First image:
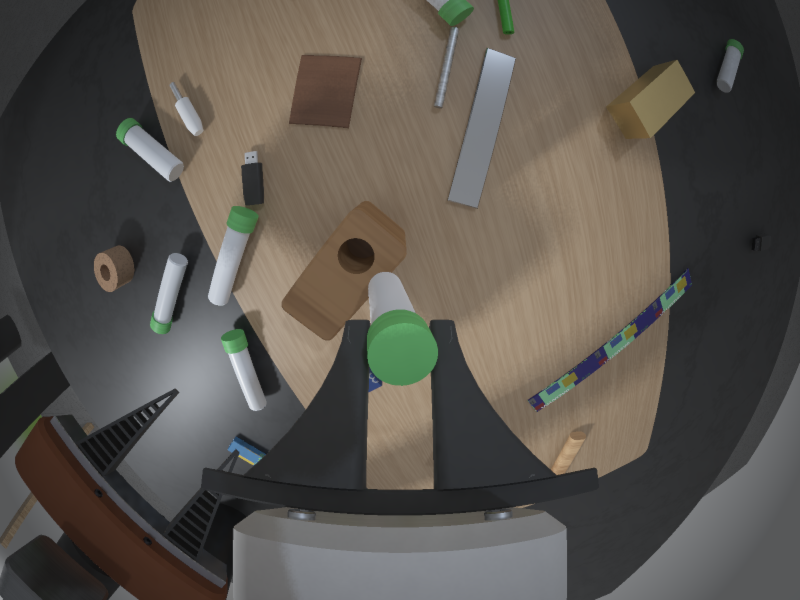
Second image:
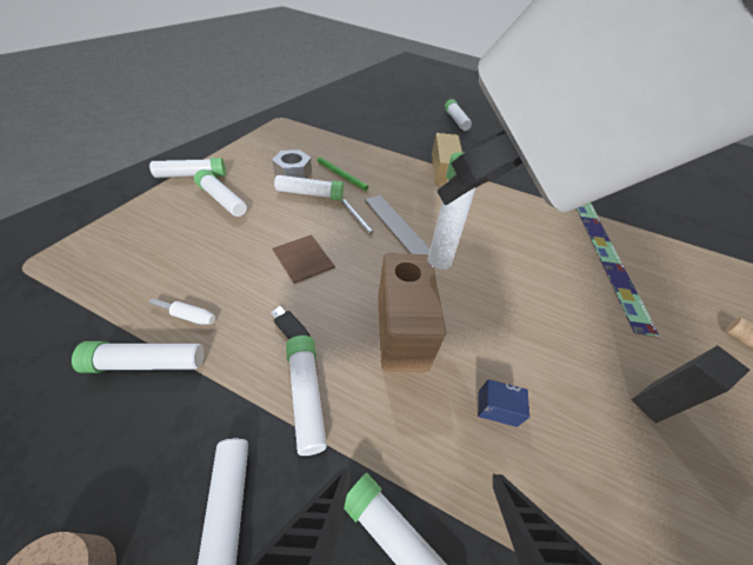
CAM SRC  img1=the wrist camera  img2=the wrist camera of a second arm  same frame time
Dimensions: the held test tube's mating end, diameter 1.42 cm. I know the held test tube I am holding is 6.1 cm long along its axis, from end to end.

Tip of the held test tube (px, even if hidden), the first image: [385, 287]
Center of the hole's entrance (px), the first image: [355, 256]
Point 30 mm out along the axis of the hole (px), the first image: [344, 278]
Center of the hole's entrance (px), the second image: [408, 271]
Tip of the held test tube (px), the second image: [439, 262]
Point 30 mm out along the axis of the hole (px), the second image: [416, 234]
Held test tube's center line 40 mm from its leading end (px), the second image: [457, 200]
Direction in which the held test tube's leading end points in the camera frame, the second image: [-0.10, 0.75, 0.65]
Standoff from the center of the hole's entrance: 9 mm
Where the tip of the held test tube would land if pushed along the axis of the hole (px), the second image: [436, 272]
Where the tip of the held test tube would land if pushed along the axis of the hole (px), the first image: [385, 280]
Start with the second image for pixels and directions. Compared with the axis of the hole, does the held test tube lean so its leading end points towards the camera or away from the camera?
Towards
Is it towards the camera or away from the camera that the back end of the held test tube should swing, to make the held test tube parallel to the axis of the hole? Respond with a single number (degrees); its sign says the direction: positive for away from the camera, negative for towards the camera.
-8
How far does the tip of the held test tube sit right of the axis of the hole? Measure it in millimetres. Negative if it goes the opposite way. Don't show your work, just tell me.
16
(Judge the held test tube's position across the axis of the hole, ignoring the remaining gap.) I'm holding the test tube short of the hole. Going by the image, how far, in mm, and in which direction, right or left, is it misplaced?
16 mm, right
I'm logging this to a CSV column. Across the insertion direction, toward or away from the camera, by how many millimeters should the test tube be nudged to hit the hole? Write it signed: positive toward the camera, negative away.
5
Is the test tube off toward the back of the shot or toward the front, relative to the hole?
Toward the back
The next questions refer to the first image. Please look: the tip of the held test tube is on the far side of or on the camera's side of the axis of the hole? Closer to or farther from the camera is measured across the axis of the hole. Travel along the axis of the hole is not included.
Far side
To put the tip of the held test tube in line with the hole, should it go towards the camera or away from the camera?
Towards
